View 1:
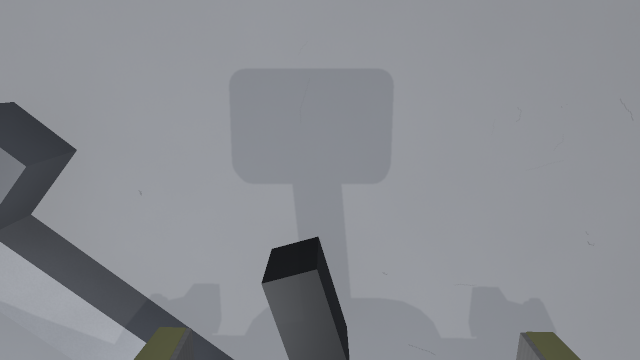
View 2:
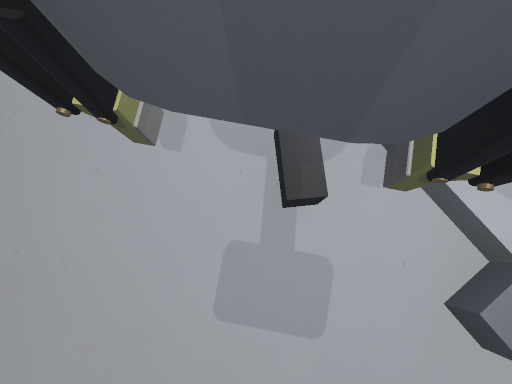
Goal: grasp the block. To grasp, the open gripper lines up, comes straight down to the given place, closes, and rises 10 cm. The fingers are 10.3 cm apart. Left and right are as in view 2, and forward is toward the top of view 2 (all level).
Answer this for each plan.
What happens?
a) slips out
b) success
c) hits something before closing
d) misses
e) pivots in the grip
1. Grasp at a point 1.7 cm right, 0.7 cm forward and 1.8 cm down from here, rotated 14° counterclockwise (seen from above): d
